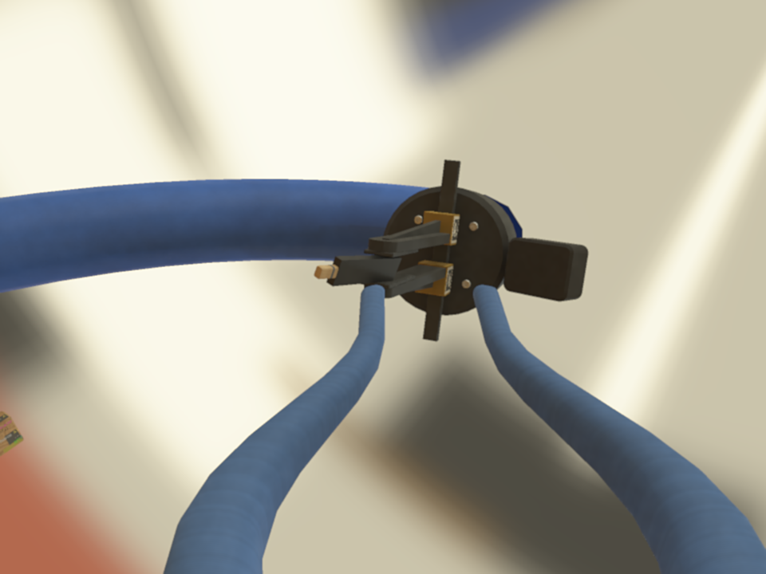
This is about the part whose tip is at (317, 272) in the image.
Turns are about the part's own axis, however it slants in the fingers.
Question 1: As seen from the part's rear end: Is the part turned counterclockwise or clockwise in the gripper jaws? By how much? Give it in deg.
counterclockwise, 17 degrees
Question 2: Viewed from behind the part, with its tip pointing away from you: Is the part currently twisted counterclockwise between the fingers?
yes
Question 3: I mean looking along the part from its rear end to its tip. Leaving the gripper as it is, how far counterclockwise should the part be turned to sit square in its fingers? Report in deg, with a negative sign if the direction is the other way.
-17
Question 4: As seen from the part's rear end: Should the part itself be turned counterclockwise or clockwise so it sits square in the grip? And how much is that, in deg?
clockwise, 17 degrees
